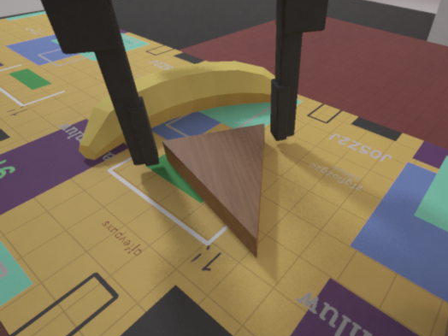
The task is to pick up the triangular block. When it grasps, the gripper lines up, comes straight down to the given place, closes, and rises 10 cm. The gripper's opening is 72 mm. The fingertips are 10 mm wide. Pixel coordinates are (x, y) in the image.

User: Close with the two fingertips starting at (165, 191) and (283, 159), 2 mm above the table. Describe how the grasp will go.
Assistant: It's held firmly, and lifts cleanly.
